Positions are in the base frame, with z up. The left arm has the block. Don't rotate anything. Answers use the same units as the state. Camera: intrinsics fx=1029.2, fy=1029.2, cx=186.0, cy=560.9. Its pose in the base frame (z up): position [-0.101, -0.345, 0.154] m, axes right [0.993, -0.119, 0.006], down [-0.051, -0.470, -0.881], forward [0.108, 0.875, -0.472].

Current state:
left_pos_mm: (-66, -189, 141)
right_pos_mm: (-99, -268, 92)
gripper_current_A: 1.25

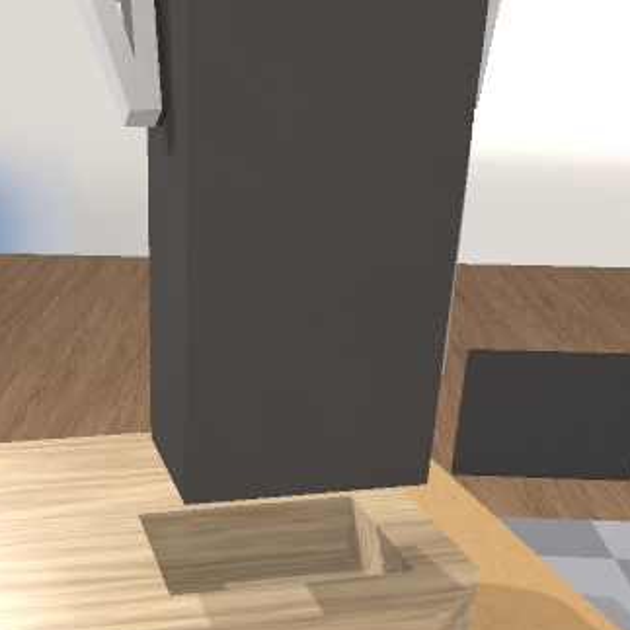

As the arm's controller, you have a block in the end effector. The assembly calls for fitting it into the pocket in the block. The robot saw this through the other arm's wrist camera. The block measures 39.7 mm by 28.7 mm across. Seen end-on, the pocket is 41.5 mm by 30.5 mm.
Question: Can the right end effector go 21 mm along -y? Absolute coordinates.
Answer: (-99, -289, 92)
